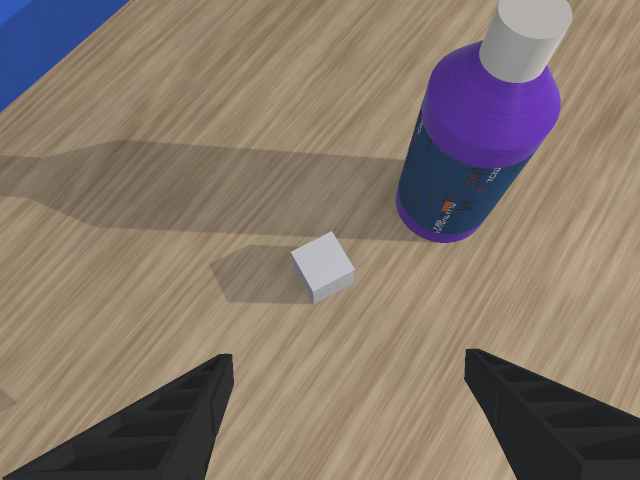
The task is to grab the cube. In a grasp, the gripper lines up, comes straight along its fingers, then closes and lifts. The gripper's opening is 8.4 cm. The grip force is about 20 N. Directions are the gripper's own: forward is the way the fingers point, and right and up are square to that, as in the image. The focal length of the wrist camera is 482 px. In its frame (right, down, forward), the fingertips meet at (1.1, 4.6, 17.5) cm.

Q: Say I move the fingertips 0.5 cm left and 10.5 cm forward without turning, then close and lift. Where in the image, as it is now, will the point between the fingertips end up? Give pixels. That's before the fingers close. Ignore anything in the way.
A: (328, 279)

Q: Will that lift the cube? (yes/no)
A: no
